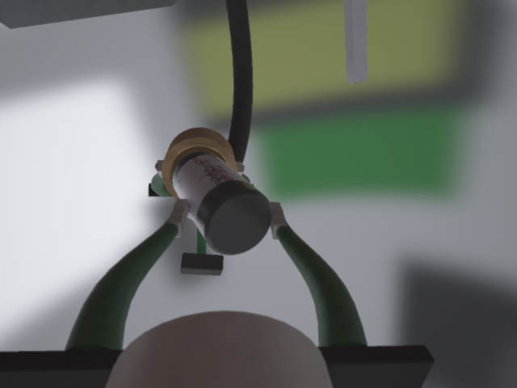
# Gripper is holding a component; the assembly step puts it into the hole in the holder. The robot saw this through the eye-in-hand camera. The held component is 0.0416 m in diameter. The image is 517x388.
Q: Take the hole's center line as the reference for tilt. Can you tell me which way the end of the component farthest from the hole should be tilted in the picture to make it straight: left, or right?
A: Left

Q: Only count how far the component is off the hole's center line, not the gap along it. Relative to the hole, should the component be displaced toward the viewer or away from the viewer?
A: Away from the viewer
